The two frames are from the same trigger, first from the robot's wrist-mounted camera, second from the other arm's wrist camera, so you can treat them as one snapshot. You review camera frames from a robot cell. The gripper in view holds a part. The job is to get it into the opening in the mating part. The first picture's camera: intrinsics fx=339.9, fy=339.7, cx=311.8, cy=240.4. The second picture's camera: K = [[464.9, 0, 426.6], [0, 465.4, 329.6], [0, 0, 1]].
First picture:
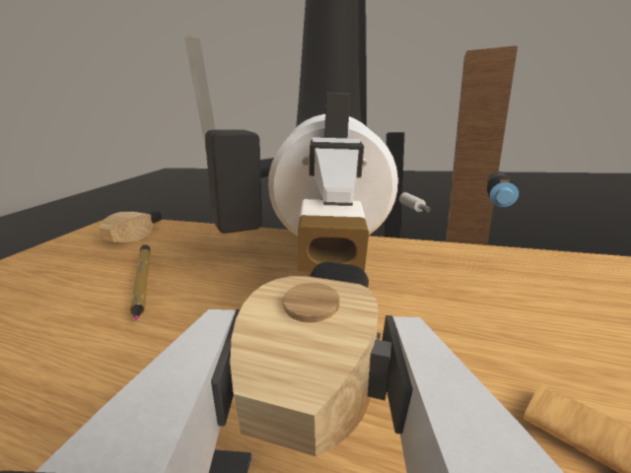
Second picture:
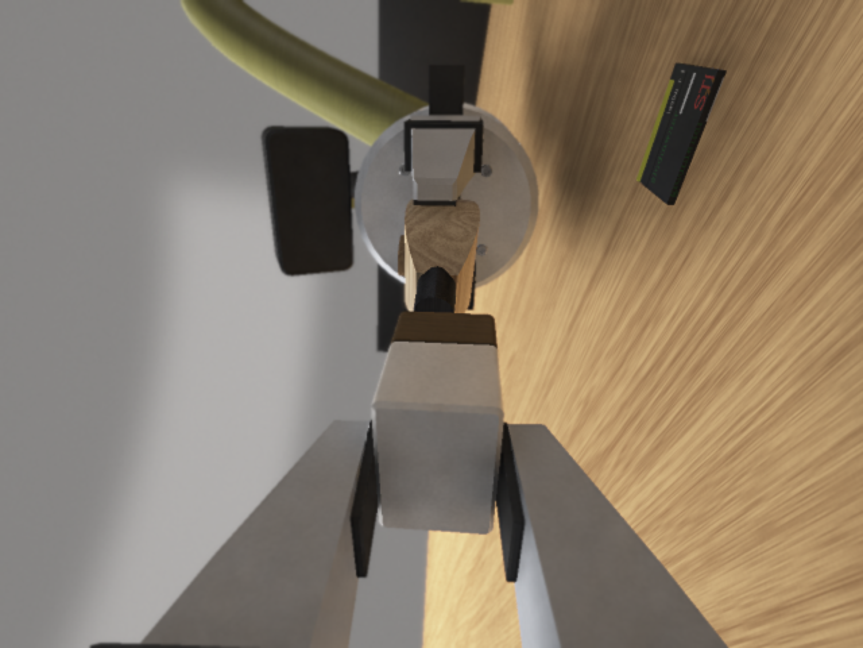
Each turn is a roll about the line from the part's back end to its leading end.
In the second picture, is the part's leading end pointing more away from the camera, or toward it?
Toward
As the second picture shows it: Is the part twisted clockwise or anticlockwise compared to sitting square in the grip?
Clockwise
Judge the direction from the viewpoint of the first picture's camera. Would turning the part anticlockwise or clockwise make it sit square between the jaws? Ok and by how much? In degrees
Clockwise, 3°
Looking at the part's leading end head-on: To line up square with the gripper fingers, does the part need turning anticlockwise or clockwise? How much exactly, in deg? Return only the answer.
Anticlockwise, 3°
